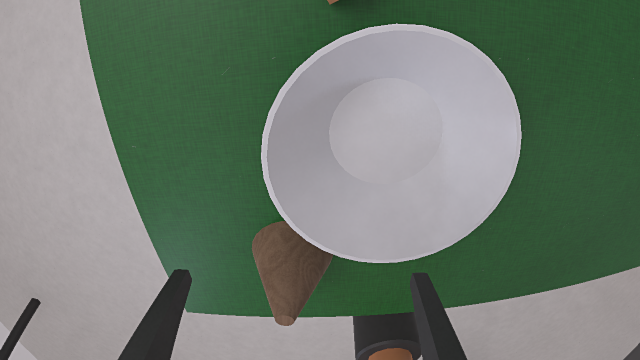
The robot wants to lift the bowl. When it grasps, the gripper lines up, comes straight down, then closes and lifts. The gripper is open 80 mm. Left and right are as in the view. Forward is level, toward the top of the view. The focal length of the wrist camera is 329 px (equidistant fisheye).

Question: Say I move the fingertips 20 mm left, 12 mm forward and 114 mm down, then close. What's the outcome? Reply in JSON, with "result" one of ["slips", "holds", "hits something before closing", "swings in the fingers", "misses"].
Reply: {"result": "swings in the fingers"}
